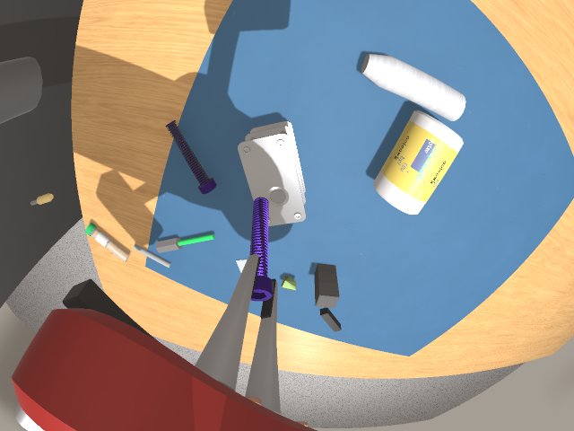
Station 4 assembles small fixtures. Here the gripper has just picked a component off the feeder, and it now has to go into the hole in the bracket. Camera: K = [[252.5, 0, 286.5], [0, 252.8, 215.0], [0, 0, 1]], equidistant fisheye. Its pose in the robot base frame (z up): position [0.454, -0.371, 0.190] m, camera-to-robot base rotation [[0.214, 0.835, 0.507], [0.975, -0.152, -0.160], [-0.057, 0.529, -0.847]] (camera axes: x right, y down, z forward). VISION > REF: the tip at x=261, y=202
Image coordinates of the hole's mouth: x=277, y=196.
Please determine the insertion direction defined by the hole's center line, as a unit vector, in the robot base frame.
[0.00, 0.00, -1.00]
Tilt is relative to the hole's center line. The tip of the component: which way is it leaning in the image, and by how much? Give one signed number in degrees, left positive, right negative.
9°
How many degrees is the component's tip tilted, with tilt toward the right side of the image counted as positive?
-9°
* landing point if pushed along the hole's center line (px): x=262, y=197
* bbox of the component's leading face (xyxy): [253, 196, 268, 207]
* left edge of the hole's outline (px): x=269, y=194
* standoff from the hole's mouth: 6.6 mm
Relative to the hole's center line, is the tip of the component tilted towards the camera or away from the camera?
towards
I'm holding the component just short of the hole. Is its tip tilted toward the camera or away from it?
Toward the camera.
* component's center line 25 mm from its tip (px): x=259, y=232
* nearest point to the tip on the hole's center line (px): x=276, y=201
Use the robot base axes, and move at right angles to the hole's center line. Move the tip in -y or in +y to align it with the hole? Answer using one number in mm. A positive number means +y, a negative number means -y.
10.1
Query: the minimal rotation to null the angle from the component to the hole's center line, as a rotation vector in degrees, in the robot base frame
[2, -15, 0]
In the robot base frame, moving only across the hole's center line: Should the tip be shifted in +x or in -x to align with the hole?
+x
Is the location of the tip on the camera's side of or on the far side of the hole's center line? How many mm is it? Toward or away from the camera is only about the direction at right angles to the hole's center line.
3.2 mm to the far side
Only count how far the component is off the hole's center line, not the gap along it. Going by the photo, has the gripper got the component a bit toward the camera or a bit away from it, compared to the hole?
A bit away from the camera, 3.2 mm.
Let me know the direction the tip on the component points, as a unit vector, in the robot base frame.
[-0.26, -0.04, -0.96]
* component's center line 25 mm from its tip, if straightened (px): x=254, y=223
